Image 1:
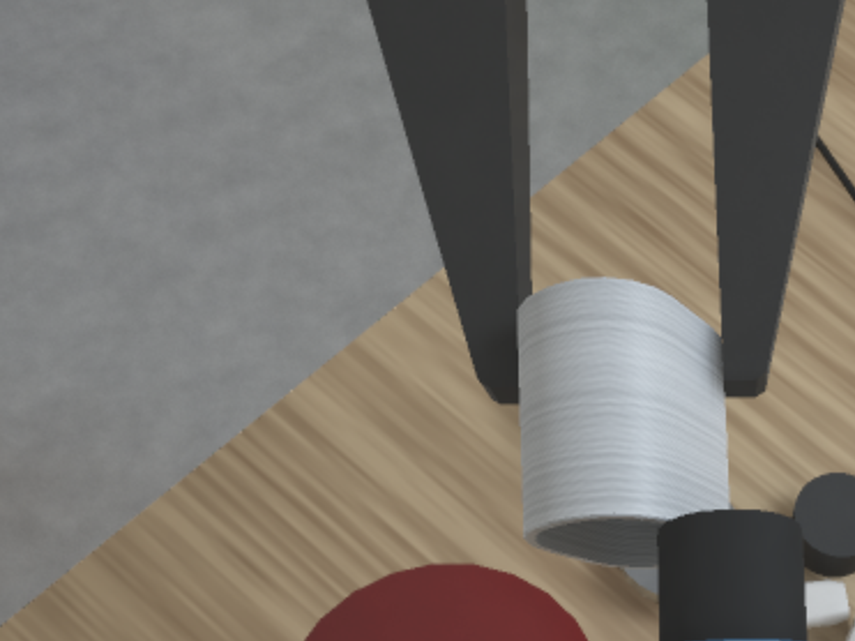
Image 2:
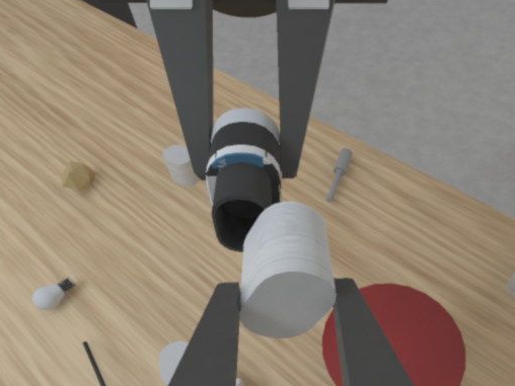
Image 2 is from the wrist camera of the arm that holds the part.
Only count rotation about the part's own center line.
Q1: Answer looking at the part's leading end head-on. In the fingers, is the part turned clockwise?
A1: No
